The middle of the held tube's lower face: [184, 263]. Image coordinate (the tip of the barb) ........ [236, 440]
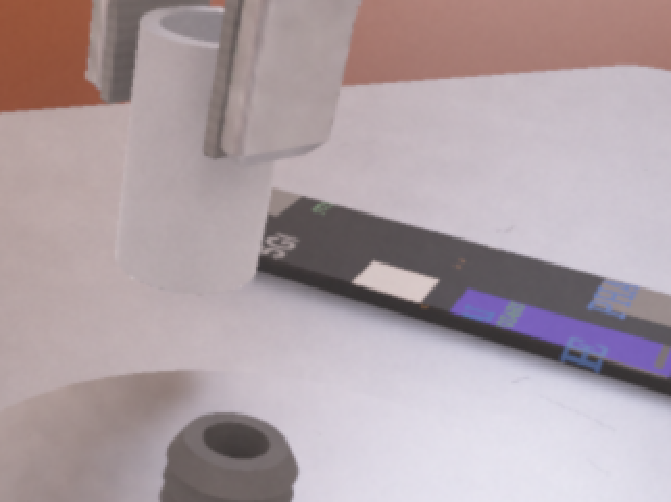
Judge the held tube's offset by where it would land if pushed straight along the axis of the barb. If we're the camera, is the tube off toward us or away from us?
away from us
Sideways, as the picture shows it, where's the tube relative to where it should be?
Too far left
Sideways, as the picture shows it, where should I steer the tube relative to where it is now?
Further right
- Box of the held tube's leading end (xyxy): [114, 233, 255, 295]
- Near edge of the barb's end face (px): [233, 469]
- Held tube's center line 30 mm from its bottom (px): [215, 58]
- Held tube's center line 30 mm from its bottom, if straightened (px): [215, 58]
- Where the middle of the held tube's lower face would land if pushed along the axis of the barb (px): [184, 263]
